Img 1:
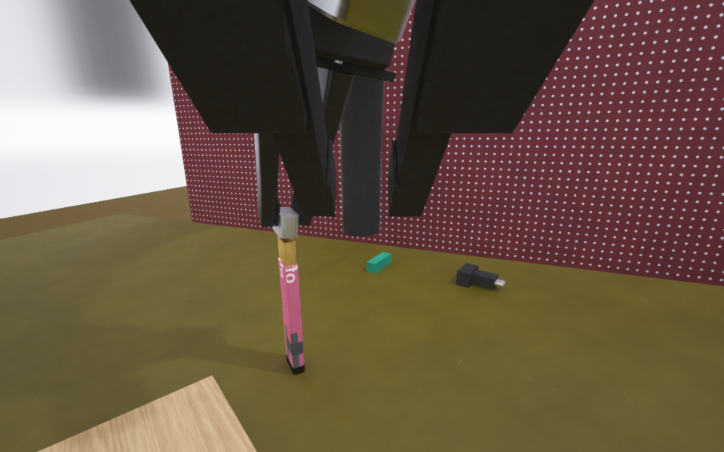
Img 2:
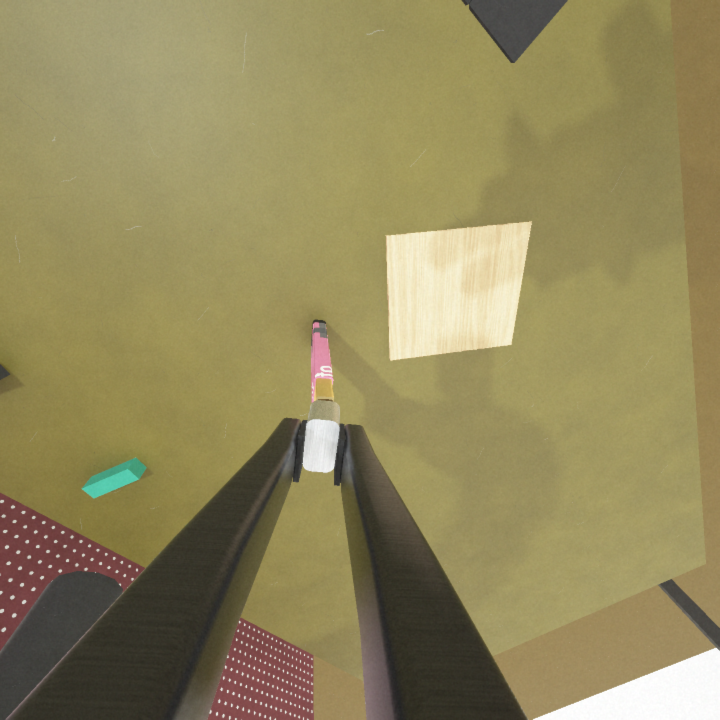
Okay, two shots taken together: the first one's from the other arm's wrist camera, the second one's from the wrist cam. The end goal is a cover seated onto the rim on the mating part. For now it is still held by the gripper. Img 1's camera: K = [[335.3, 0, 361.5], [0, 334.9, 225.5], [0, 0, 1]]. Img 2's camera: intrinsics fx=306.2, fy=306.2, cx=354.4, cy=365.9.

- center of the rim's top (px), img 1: [286, 238]
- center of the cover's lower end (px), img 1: [284, 232]
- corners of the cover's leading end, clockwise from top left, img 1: [271, 227], [288, 227], [298, 238], [279, 239]
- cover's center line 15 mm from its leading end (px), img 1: [285, 212]
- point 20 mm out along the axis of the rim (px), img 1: [284, 212]
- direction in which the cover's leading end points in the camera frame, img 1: [-0.12, 0.95, 0.28]
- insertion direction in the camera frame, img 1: [0.01, 0.96, 0.27]
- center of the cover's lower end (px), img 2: [323, 425]
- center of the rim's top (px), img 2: [323, 415]
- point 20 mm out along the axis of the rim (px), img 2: [325, 444]
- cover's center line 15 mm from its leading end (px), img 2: [320, 445]
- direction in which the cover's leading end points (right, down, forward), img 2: [-0.03, -0.38, 0.93]
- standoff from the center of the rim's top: 4.0 mm
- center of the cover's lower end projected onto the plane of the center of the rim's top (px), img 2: [322, 419]
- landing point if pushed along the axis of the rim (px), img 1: [285, 238]
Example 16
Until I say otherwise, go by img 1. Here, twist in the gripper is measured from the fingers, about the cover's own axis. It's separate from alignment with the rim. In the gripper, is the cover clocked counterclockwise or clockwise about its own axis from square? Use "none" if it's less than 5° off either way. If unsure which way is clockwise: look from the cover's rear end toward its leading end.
none
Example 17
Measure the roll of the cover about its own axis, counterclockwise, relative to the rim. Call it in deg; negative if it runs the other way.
0
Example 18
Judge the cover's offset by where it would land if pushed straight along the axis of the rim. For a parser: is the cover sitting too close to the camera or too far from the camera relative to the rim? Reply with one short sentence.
It is too far from the camera.
